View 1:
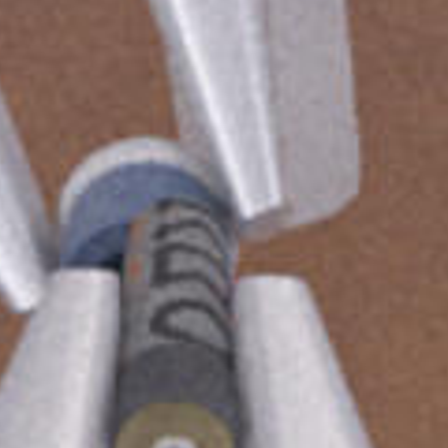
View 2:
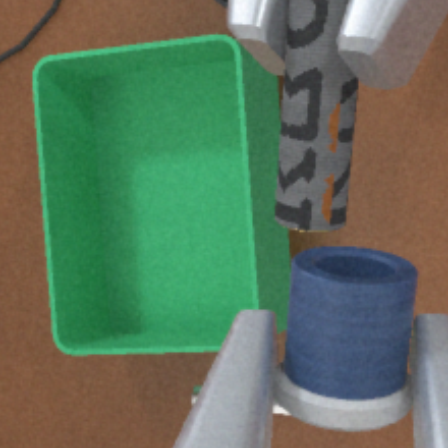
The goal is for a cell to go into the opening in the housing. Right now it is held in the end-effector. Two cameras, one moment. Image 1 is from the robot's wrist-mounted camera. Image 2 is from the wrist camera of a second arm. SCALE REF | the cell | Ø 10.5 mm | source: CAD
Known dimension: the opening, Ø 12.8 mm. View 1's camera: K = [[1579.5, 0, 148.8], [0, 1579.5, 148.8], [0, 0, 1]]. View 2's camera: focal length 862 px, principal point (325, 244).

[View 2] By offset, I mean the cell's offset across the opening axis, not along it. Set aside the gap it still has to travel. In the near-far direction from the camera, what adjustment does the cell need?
Move it farther from the camera.
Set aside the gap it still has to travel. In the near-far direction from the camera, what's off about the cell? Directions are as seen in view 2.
It's too near the camera.
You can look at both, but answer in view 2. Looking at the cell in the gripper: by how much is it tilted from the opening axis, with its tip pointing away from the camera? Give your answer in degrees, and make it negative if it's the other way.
0
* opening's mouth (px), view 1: (144, 301)
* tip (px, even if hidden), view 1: (176, 241)
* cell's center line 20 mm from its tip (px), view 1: (175, 323)
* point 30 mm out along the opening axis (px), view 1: (136, 434)
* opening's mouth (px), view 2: (355, 263)
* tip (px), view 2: (309, 223)
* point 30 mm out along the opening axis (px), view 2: (373, 73)
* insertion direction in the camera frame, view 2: [-0.08, 0.96, 0.28]
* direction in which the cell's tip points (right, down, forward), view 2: [-0.08, 0.96, 0.28]
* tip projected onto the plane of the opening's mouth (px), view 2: (305, 277)
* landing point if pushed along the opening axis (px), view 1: (176, 212)
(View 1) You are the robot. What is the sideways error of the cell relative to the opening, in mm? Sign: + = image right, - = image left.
+3.3 mm
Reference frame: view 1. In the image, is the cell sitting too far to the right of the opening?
Yes
